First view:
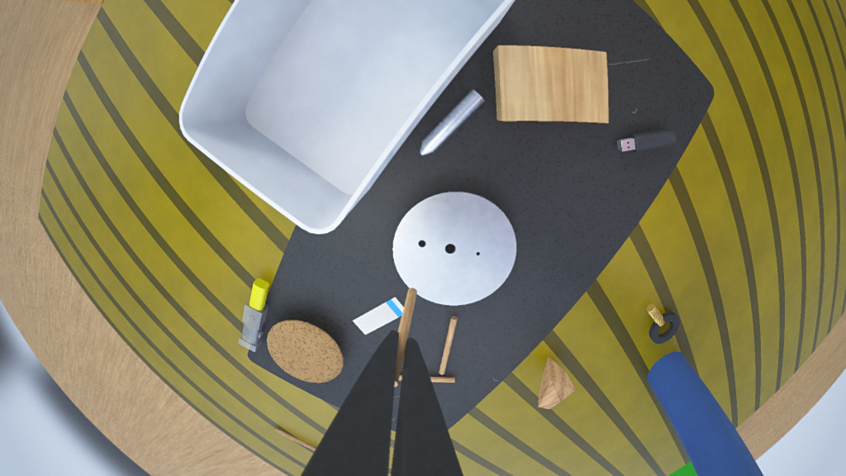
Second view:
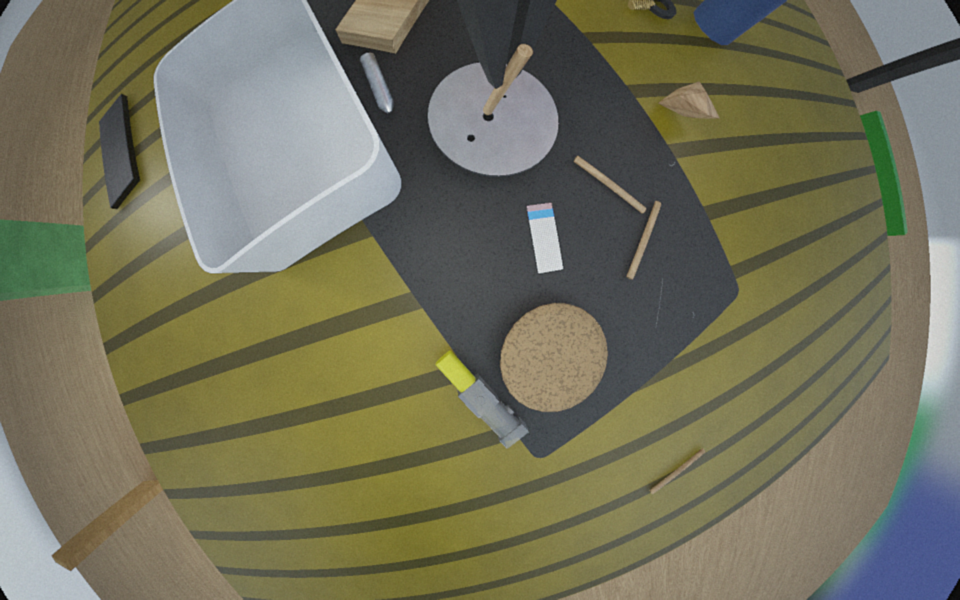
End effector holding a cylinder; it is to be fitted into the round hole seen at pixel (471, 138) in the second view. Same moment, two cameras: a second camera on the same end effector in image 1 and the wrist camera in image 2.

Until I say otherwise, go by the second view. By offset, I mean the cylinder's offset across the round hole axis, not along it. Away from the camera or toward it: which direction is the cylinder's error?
Toward the camera.
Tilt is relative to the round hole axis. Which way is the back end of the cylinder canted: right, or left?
It's canted right.
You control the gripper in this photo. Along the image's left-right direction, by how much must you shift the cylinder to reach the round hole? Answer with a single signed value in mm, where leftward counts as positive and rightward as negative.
+6.3 mm
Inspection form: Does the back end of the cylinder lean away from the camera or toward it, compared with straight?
The back end leans 5° toward the camera.
